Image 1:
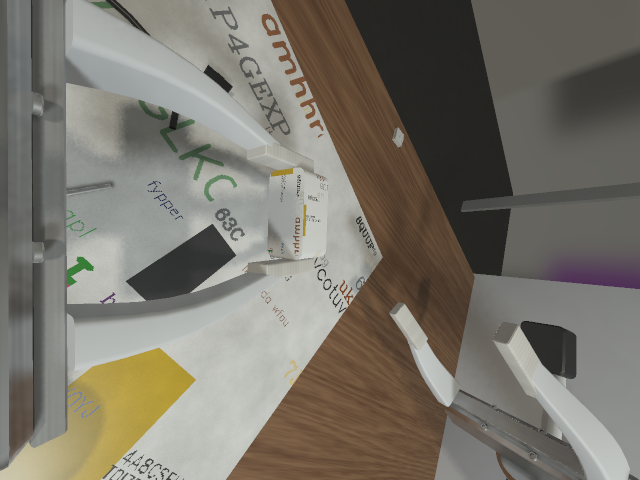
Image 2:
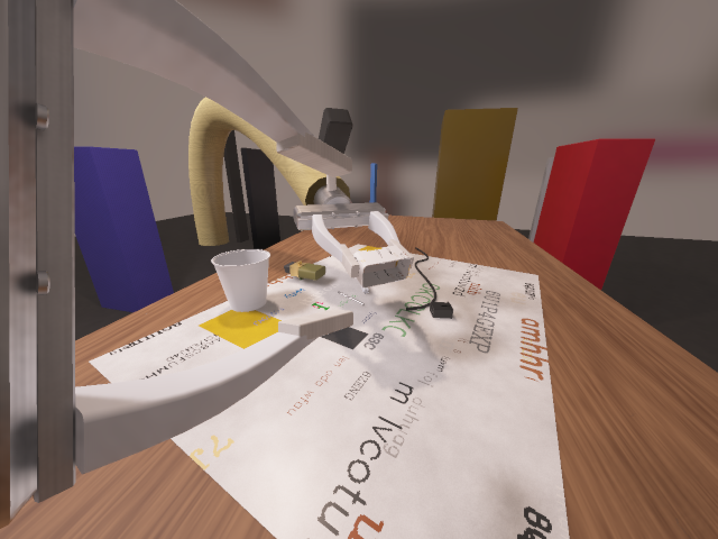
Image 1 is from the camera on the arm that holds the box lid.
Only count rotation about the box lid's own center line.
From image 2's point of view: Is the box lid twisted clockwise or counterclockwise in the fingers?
counterclockwise
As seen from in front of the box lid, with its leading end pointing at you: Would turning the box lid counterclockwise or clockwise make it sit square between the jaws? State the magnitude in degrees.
clockwise, 3°
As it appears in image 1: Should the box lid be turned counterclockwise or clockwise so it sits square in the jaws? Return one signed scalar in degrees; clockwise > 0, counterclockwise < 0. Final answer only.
-3
